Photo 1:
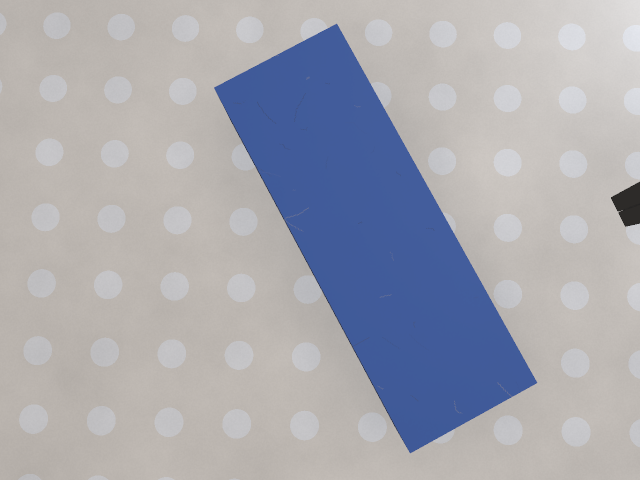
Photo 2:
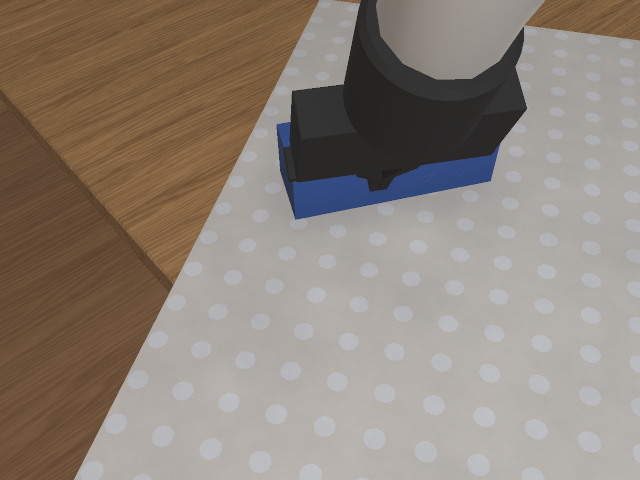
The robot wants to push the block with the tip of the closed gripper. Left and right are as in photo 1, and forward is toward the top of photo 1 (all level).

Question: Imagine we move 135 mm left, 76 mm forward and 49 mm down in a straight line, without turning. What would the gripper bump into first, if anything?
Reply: The block
